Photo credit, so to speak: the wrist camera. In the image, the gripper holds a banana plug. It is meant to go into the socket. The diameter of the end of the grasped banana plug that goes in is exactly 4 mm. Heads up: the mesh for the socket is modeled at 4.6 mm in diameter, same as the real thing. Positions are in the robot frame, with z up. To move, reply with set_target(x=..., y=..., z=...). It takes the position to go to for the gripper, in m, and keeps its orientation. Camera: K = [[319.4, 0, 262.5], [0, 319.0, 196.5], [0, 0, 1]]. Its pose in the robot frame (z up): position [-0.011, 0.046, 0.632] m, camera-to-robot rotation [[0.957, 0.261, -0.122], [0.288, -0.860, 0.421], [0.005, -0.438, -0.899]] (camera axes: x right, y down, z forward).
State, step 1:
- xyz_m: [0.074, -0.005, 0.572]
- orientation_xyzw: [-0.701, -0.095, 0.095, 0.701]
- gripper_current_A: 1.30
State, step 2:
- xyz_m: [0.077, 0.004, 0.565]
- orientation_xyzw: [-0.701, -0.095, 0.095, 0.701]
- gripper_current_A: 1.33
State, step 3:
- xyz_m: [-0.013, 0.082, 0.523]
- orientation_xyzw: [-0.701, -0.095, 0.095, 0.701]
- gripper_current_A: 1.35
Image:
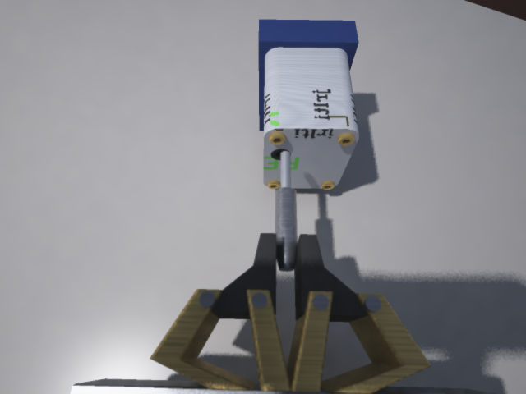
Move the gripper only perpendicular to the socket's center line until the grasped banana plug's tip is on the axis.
set_target(x=-0.014, y=0.082, z=0.513)
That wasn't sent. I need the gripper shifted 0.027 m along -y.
set_target(x=-0.013, y=0.055, z=0.523)
